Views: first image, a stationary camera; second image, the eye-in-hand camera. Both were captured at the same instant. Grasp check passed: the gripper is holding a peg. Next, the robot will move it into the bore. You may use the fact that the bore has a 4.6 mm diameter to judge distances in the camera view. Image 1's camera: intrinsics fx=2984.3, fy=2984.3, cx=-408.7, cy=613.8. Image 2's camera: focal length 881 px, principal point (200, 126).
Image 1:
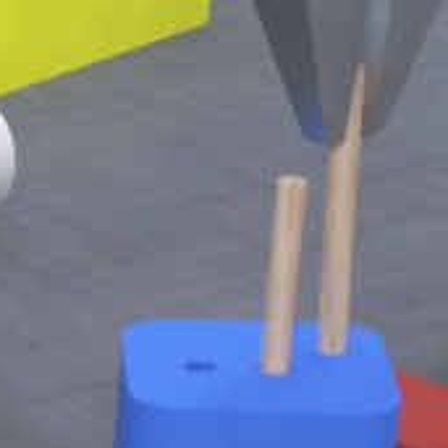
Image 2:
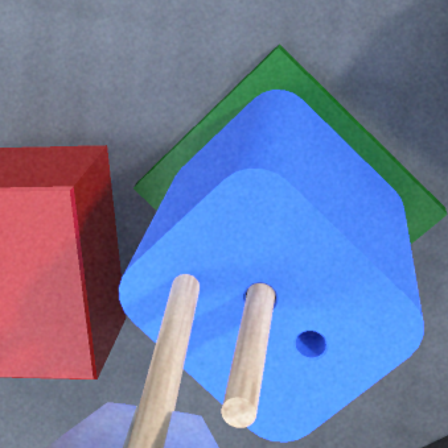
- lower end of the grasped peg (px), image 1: (331, 349)
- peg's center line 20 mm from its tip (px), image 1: (339, 224)
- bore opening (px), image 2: (310, 345)
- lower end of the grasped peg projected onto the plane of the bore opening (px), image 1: (331, 350)
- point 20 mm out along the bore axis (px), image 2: (305, 425)
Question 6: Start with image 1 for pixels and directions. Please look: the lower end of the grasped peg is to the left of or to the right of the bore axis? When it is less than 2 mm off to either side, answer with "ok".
right
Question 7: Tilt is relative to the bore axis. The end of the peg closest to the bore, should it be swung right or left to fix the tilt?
It should be swung left.
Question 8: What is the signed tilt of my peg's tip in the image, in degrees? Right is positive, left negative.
2.2°
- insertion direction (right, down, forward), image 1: [0.02, 0.88, 0.47]
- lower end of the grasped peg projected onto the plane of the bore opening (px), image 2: (186, 285)
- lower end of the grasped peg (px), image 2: (185, 286)
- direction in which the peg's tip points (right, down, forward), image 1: [0.07, 0.87, 0.50]
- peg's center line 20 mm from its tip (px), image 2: (168, 358)
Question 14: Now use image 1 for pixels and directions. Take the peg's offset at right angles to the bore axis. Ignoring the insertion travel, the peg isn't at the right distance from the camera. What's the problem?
It's too far from the camera.
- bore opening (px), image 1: (200, 365)
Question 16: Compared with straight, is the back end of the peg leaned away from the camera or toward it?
Toward the camera
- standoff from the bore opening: 0.3 mm
